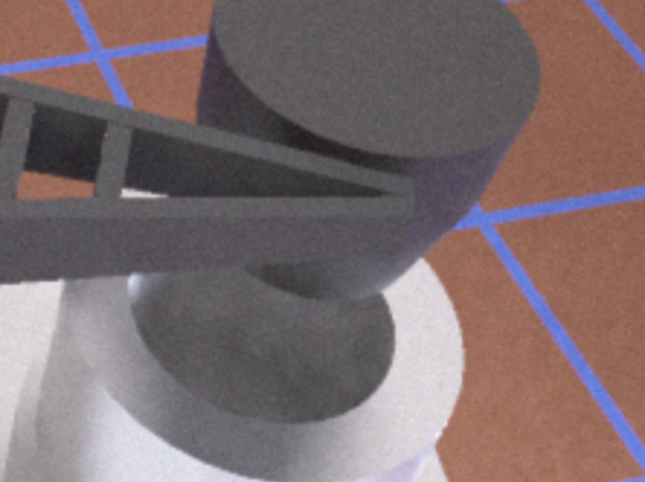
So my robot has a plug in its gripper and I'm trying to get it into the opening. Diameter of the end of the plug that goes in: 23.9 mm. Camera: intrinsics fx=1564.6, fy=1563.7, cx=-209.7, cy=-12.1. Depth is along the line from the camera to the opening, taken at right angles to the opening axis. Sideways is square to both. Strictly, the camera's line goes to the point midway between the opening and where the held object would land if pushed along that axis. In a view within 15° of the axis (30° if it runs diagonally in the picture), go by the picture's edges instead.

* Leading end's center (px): (308, 217)
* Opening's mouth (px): (260, 309)
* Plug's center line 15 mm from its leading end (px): (350, 101)
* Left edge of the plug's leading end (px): (208, 180)
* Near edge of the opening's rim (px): (223, 409)
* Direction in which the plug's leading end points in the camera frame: [-0.01, 0.74, 0.67]
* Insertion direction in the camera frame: [-0.01, 0.74, 0.68]
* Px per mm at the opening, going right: 11.5
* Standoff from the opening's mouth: 10.2 mm
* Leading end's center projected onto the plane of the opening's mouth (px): (282, 286)
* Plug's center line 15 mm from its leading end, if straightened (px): (351, 102)
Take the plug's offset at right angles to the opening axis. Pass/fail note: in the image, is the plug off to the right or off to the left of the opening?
Off to the right
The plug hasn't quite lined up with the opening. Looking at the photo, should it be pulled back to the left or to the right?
It should be pulled back to the left.
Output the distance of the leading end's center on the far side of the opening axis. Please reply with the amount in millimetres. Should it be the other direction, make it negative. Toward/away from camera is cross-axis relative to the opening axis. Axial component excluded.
3.5
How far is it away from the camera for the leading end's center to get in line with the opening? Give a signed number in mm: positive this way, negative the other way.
-3.5
